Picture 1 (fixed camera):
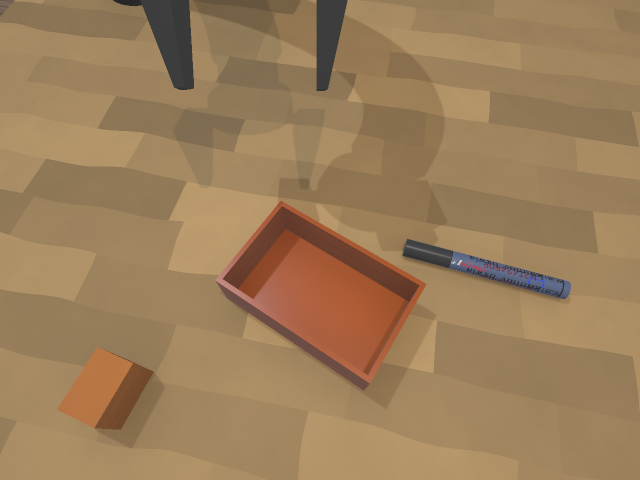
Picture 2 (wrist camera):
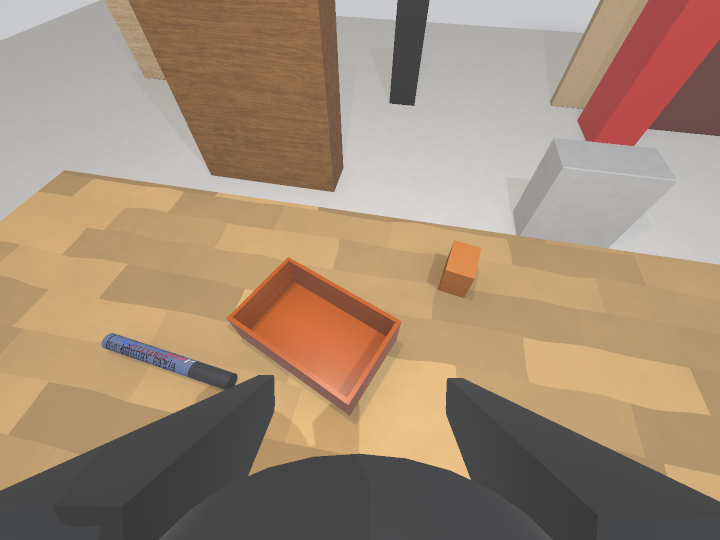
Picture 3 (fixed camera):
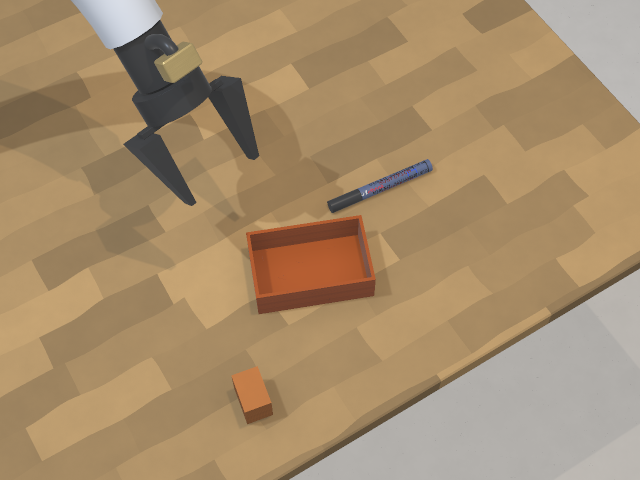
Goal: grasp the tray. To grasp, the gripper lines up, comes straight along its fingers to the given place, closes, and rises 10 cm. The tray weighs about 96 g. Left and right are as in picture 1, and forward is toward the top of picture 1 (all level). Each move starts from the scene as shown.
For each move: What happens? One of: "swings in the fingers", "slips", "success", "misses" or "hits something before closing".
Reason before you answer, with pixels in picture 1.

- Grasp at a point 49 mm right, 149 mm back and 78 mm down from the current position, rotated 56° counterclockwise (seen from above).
Open fingertips: (292, 408) and (364, 303)
Their height above the table: 70 mm
Way in: clear.
Between the pads: nothing. They close 28 mm short of it.
Answer: misses

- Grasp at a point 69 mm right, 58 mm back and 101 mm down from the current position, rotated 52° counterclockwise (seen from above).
Open fingertips: (322, 279) and (382, 207)
Their height above the table: 48 mm
Way in: clear.
The fingers overlap it by 1 mm from their tips.
They meet a corner or a slope.
That's too steep for friction to hold.
Answer: slips

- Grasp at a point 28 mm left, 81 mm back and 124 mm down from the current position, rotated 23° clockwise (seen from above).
Open fingertips: (193, 260) and (278, 298)
Their height above the table: 24 mm
Way in: clear.
The fingers overlap it by 31 mm from their tips.
Width at the pads: 10 mm
Once gripped, the pads press on it head-on.
Weight: about 96 g
Center of mass: (320, 293)
The pads can hold that.
Answer: success

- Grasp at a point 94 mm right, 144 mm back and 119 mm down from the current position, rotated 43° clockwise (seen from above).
Open fingertips: (348, 318) and (433, 395)
Their height above the table: 30 mm
Way in: clear.
The fingers overlap it by 24 mm from their tips.
Width at the pads: 9 mm
Once gripped, the pads press on it head-on.
Weight: about 96 g
Center of mass: (320, 293)
The pads can hold that.
Answer: success

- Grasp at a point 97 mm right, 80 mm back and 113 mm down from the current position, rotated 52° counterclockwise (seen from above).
Open fingertips: (358, 310) and (415, 237)
Their height above the table: 36 mm
Way in: clear.
The fingers overlap it by 17 mm from their tips.
Width at the pads: 5 mm
Once gripped, the pads press on it head-on.
Weight: about 96 g
Center of mass: (320, 293)
The pads can hold that.
Answer: success
